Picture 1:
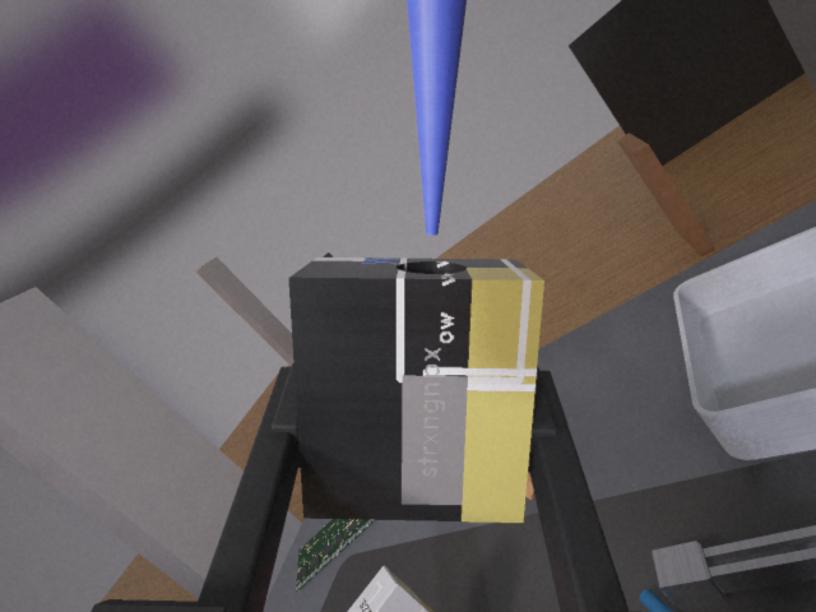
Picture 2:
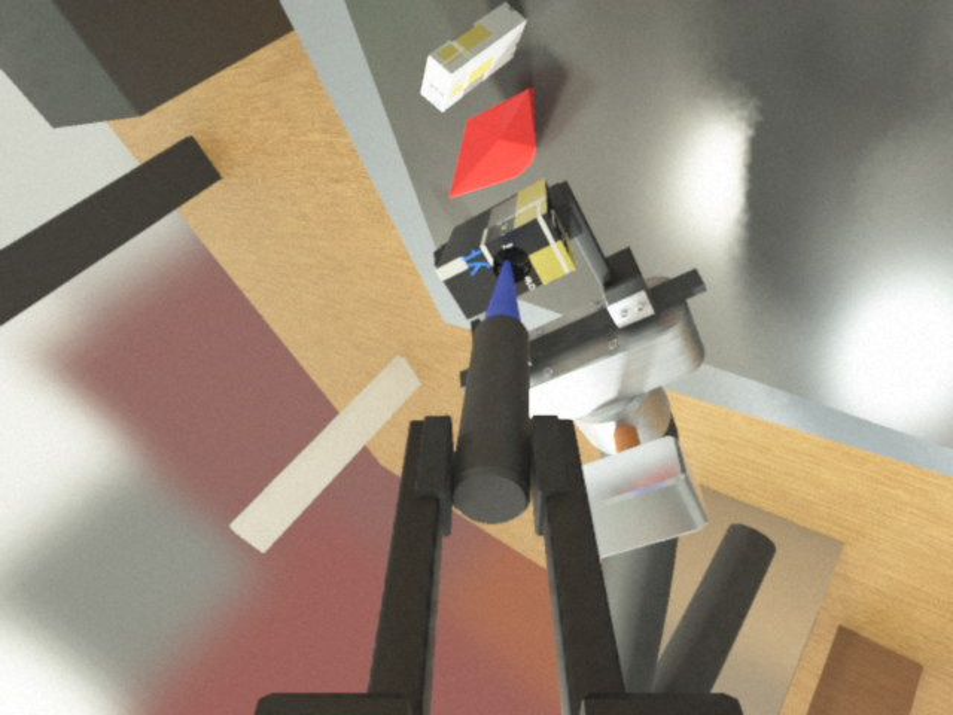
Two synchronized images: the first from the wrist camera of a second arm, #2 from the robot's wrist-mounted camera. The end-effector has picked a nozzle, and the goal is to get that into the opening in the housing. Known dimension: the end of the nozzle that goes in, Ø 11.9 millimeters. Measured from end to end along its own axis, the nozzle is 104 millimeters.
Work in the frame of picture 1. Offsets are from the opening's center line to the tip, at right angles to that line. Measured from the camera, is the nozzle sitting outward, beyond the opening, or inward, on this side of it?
Outward

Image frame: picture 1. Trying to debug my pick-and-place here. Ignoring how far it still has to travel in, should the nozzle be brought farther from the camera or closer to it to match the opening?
Closer

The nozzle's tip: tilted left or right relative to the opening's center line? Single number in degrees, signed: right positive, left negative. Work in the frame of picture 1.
0

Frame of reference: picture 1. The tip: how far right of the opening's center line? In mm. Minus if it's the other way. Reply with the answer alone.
0.1

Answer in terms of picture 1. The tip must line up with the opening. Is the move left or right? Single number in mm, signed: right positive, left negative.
-0.1

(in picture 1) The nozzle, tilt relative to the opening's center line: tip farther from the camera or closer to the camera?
farther
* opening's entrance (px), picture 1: (431, 267)
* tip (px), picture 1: (432, 234)
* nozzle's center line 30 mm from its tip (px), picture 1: (435, 69)
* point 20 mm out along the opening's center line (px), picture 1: (433, 161)
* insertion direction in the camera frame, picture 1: [-0.01, 0.97, 0.26]
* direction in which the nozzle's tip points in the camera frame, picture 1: [0.00, 0.95, 0.30]
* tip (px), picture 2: (506, 264)
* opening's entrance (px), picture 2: (511, 265)
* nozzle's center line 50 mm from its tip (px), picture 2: (501, 340)
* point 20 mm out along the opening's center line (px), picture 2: (509, 288)
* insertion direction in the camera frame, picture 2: [0.10, -0.52, 0.85]
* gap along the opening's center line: 6.1 mm
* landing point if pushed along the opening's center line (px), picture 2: (507, 257)
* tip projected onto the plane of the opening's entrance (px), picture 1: (431, 264)
